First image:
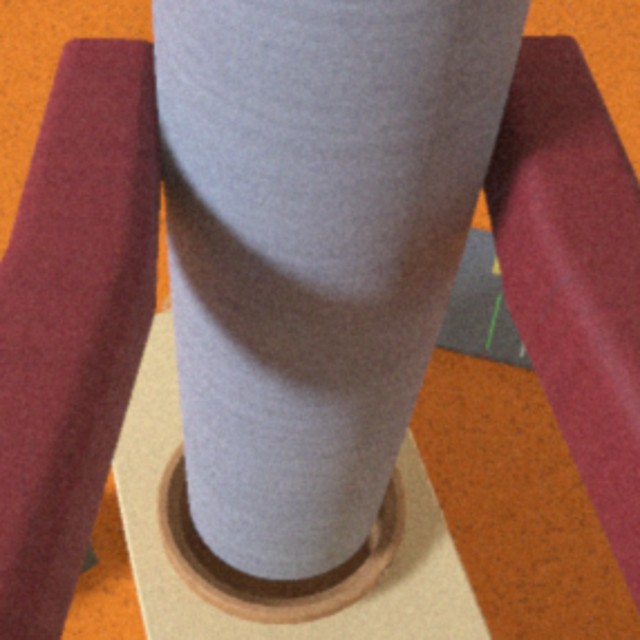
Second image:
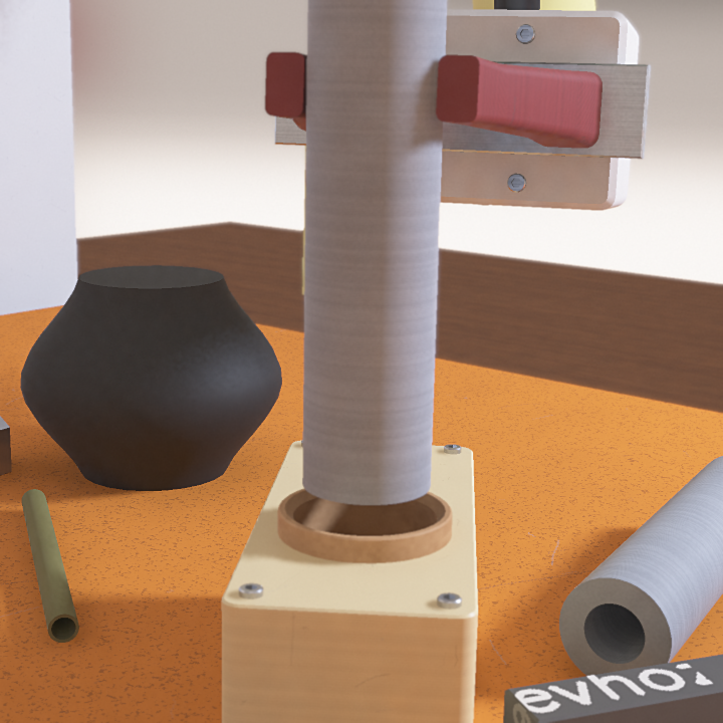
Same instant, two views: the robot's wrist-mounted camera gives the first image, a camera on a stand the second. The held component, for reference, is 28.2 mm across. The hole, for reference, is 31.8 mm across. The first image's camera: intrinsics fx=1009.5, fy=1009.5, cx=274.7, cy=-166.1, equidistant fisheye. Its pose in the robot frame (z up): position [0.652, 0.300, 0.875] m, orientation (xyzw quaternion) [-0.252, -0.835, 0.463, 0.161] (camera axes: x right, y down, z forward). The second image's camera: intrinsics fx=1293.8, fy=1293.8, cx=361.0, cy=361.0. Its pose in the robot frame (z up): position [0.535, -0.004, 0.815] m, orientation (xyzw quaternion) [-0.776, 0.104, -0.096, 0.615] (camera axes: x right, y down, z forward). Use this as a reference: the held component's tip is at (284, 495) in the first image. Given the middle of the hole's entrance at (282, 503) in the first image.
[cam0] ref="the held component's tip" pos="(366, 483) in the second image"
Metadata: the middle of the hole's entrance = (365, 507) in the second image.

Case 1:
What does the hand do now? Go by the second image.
It's lined up and straight, so slide it straight in.
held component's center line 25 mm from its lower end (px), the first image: (292, 429)
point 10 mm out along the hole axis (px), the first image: (285, 480)
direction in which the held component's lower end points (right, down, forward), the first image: [-0.04, 0.85, 0.52]
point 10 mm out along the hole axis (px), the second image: (366, 464)
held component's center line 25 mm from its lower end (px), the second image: (368, 373)
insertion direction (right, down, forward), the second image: [-0.02, 0.97, 0.22]
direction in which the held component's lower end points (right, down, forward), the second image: [-0.02, 0.97, 0.22]
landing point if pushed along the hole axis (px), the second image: (365, 506)
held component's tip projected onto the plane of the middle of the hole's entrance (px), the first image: (282, 506)
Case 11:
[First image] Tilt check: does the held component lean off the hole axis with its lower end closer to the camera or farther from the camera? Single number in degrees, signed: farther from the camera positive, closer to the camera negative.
0
